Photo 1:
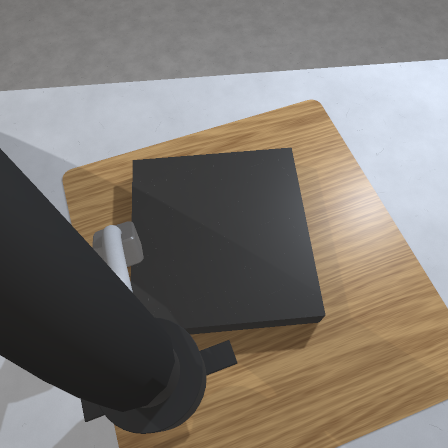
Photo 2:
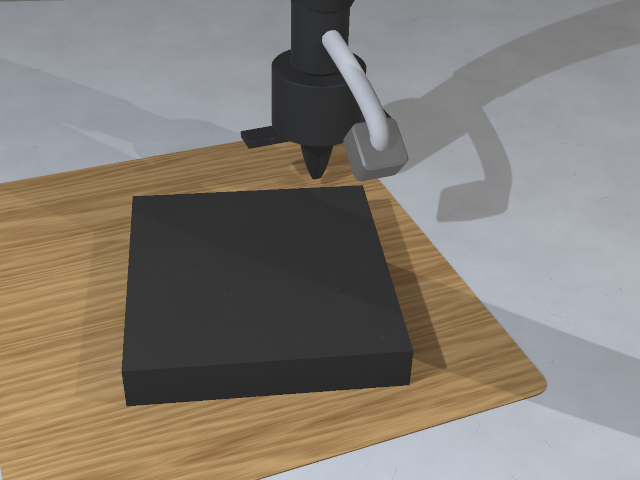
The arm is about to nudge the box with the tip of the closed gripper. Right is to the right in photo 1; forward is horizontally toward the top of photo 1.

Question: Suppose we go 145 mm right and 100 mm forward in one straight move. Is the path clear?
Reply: No.
